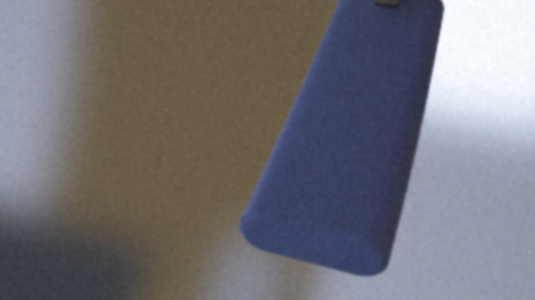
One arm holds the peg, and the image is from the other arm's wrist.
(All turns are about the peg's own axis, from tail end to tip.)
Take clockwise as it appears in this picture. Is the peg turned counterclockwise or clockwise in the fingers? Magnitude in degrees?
Clockwise, 6.4°
